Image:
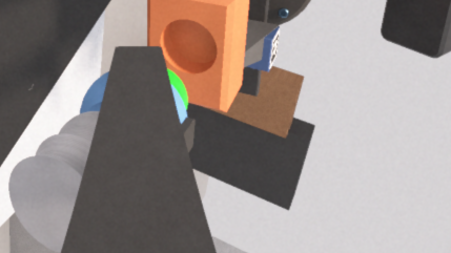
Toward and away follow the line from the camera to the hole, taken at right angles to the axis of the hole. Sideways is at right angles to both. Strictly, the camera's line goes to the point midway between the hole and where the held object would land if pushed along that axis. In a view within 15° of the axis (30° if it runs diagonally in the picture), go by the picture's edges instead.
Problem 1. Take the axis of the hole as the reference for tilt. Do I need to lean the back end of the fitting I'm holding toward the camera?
No.
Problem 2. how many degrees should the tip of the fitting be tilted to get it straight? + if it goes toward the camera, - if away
+4.3°
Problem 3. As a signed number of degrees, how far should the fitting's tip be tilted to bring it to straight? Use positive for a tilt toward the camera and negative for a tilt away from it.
+4.3°
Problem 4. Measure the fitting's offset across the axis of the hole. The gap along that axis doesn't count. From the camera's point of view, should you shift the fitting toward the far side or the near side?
The near side
